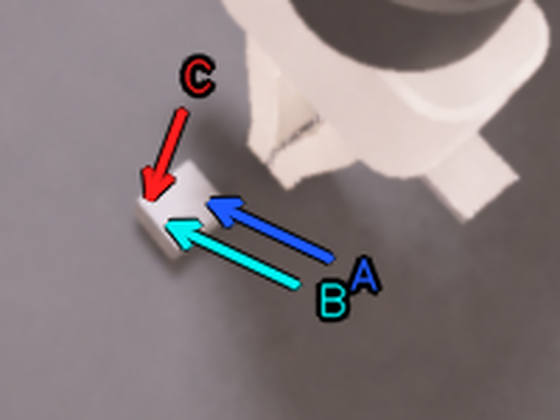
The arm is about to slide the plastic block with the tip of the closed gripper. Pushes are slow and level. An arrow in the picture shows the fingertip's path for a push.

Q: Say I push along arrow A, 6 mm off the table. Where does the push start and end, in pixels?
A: From (329, 258) to (213, 203)

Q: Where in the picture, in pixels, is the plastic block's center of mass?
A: (180, 210)

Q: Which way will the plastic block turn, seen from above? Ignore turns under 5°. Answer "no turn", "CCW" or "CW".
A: CCW
